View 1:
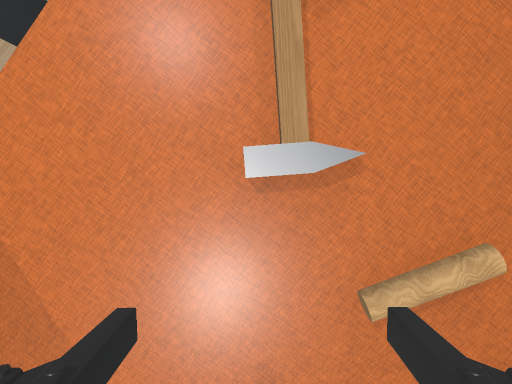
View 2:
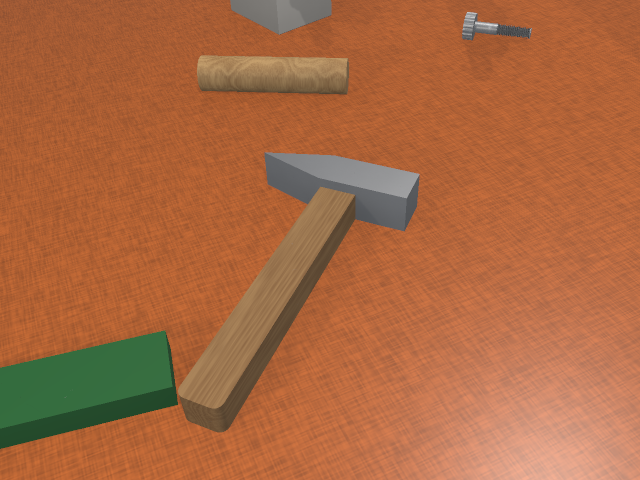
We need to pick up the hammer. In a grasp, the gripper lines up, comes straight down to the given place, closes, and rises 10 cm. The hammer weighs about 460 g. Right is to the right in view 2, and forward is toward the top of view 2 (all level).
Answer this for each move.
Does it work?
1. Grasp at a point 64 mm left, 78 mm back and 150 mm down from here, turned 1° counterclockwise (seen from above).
Yes.
